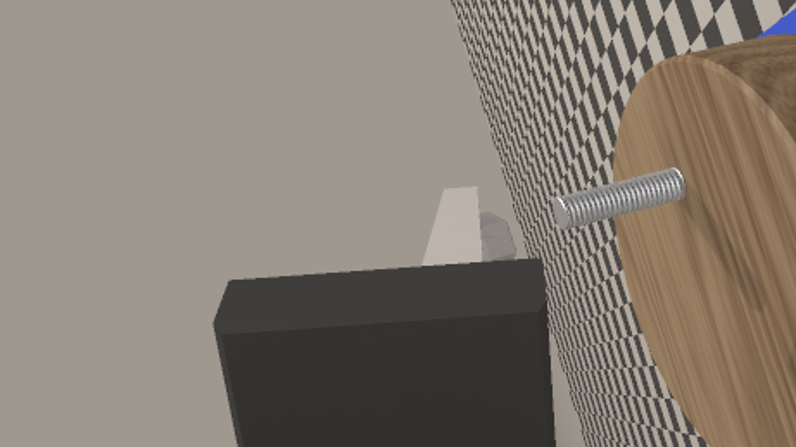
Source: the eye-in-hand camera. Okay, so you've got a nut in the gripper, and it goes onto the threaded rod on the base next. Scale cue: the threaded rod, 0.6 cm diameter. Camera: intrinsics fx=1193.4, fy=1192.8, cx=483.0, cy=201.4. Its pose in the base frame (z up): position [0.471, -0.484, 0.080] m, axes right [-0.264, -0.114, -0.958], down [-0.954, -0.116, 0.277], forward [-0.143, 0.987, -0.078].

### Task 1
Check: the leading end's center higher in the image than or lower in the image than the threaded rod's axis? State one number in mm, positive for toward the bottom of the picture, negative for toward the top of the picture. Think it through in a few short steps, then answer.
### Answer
Leading end at (500, 242), threaded rod at (559, 213)
Gap along the axis ≈ 11.4 mm
Pushed straight on, it lands at (562, 225)
Its miss has a component of 12.4 px toward the bottom of the picture
Scale that way ≈ 5.91 px/mm
Offset = 12.4 / 5.91 = 2.1 mm
Answer: +2.1
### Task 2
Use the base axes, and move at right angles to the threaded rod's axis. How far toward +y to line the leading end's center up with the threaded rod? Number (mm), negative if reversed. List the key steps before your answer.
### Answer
Move toward the bottom of the picture ≈ -2.1 mm, along [-0.98, -0.17, 0.03]
Move away from the viewer ≈ -0.3 mm, along [-0.16, 0.96, 0.23]
y: -2.1 × -0.17 + -0.3 × 0.96 = 0.1 mm
Answer: +0.1
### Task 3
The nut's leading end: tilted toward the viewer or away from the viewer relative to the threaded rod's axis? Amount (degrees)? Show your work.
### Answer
Leading end at (500, 242)
10 mm back along its center line: (447, 257)
If it were straight, that would be at (444, 256)
The difference has a component of 2.6 px toward the viewer
At about 1.63 px/mm, that's 2.6 / 1.63 = 1.6 mm
Its rear end leans asin(1.6 / 10) = 9° that way, so its leading end points away from the viewer
Answer: Away, 9 degrees
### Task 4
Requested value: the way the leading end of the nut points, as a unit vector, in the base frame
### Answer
[-0.08, 0.38, -0.92]
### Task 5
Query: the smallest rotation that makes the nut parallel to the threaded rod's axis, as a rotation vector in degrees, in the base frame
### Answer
[-9, -1, 1]
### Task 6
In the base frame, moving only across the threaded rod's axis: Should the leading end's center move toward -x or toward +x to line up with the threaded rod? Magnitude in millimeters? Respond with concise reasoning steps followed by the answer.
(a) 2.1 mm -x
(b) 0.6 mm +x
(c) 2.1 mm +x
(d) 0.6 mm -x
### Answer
Move toward the bottom of the picture ≈ -2.1 mm, along [-0.98, -0.17, 0.03]
Move away from the viewer ≈ -0.3 mm, along [-0.16, 0.96, 0.23]
x: -2.1 × -0.98 + -0.3 × -0.16 = 2.1 mm
Answer: c
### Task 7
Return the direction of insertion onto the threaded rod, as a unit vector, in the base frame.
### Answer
[-0.07, 0.22, -0.97]
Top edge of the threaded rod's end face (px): (555, 197)
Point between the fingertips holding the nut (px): (466, 243)
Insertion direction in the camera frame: [0.92, -0.23, 0.31]
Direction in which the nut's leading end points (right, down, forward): [0.86, -0.23, 0.46]
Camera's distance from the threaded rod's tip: 20.2 cm
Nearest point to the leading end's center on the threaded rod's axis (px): (497, 229)
